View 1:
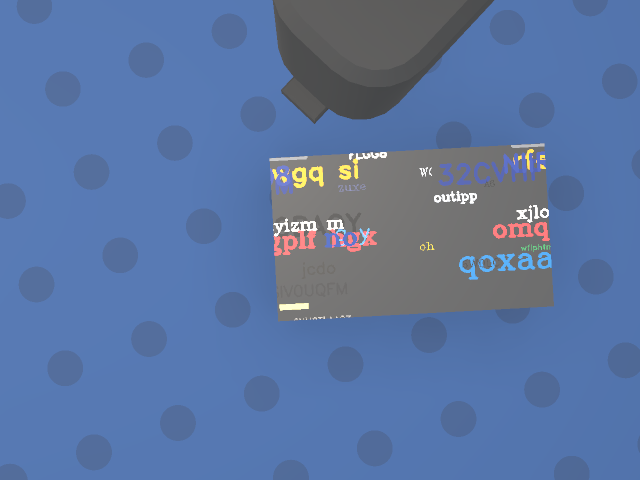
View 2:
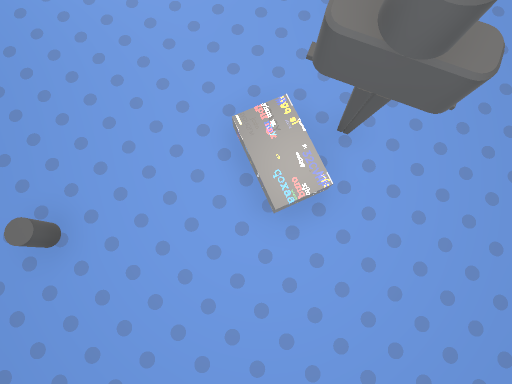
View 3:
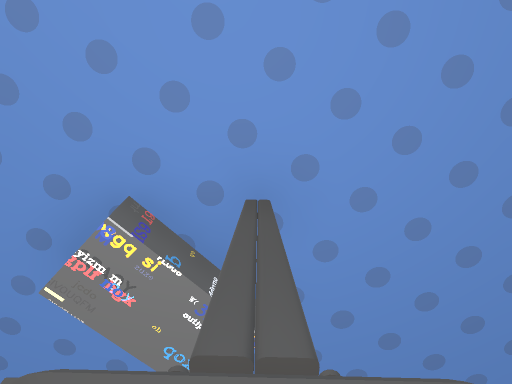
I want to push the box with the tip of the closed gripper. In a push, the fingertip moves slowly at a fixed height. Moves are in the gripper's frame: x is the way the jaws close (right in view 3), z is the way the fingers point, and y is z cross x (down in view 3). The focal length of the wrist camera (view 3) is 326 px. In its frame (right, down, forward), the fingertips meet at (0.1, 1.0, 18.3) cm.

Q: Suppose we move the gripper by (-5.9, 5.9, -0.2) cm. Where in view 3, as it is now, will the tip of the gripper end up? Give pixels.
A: (162, 293)

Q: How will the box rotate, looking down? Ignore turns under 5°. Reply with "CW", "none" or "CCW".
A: none
